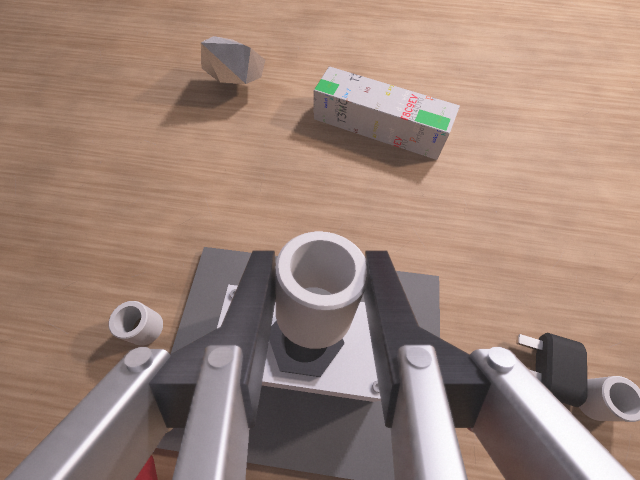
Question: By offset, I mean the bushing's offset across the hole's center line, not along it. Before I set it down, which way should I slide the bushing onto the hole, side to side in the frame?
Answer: Left

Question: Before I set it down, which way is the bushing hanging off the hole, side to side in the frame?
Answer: Right

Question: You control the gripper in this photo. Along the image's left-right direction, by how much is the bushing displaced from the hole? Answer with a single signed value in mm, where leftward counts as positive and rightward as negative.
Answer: -6 mm

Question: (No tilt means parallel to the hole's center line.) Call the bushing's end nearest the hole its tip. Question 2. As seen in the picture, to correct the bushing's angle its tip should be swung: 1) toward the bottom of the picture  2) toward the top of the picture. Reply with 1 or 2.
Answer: 2

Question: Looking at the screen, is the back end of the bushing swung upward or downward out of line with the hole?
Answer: upward

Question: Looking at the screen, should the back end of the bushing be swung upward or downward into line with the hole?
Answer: downward

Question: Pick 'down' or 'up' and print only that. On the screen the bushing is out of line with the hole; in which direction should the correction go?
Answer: up

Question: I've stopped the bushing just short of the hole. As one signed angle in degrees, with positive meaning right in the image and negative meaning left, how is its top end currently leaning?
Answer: 6°

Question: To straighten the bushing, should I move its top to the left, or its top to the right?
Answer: Top to the left

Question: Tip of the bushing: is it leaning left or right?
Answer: Left.
